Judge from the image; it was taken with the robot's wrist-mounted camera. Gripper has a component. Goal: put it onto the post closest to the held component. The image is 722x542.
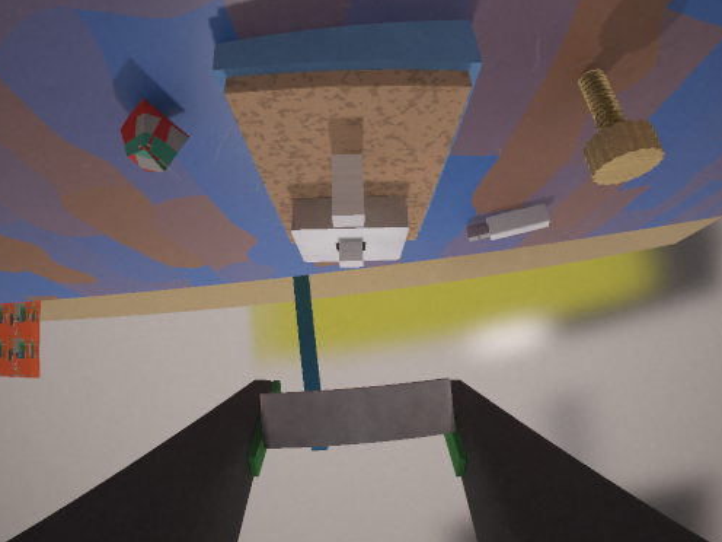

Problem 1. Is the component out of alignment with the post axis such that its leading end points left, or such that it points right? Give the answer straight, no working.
left
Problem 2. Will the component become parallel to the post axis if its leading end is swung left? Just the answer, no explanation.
no
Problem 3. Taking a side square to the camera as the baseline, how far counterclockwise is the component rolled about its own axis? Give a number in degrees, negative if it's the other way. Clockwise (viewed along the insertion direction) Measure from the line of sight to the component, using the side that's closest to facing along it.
0.3
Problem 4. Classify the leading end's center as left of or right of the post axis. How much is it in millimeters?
1 mm right
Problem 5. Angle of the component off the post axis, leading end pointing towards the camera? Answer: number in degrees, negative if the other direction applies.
-1.7
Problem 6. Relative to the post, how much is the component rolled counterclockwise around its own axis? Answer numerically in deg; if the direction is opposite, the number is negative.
-0.2
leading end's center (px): (355, 388)
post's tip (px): (348, 221)
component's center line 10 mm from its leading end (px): (358, 428)
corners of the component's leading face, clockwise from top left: (257, 393), (451, 377), (423, 382), (288, 393)
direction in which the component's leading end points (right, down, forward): [-0.09, -0.93, 0.36]
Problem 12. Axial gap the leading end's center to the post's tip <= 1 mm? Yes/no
no
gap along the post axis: 44 mm
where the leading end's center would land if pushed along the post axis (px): (351, 219)
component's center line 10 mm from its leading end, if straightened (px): (356, 428)
